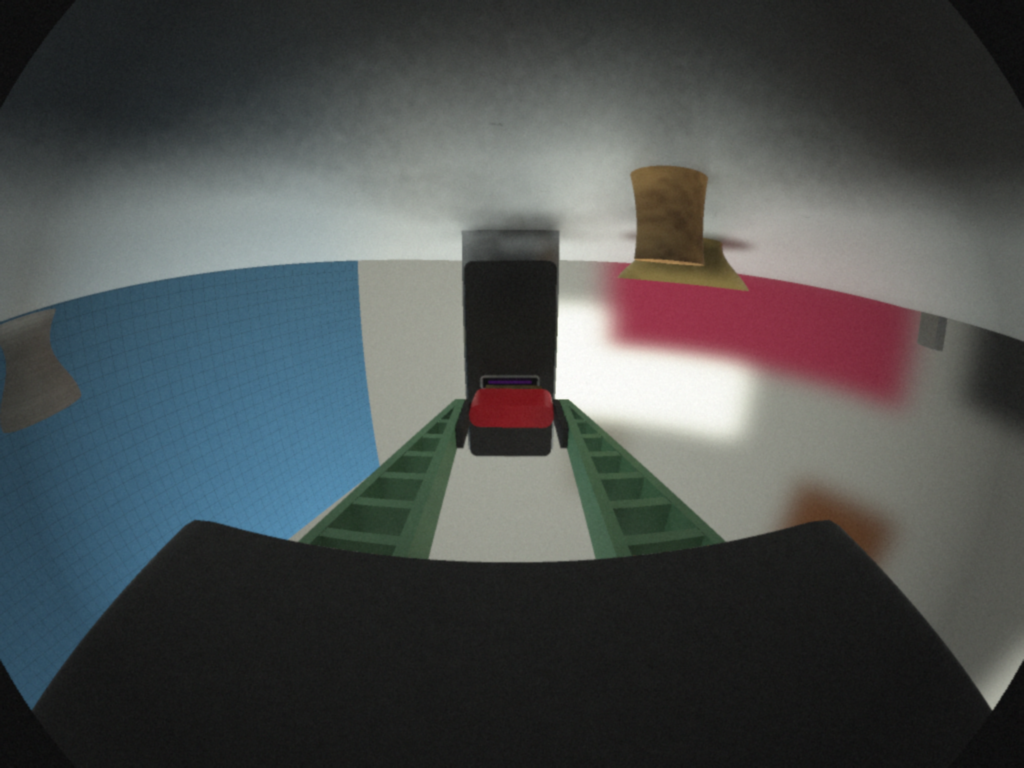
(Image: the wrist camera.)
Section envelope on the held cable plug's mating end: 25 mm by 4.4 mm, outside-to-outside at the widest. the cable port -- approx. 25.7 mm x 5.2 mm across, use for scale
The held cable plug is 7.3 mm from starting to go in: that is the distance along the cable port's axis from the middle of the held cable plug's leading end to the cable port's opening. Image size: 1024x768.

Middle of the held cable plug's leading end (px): [513, 390]
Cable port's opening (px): [510, 382]
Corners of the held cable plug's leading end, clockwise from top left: [485, 384], [541, 385], [541, 395], [486, 394]
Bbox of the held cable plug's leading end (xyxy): [485, 384, 541, 395]
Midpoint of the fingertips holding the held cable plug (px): [511, 407]
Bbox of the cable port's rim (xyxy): [482, 377, 537, 388]
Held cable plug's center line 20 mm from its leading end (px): [512, 406]
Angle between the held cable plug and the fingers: 2.1 degrees
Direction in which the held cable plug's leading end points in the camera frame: [0.04, -0.30, 0.95]
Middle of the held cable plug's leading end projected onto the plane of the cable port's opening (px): [513, 384]
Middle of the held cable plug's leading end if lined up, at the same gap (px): [509, 387]
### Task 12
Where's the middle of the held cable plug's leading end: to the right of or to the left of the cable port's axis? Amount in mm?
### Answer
Right, 1.7 mm
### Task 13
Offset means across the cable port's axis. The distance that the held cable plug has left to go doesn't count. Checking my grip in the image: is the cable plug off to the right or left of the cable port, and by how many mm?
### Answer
Right, 1.7 mm
